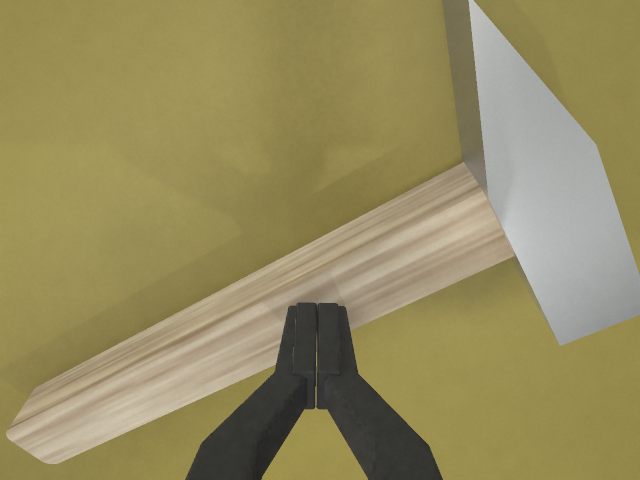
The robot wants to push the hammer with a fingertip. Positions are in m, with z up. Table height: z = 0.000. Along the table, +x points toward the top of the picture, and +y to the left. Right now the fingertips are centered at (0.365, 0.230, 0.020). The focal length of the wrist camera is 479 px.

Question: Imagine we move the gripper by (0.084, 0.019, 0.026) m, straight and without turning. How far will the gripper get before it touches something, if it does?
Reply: All the way
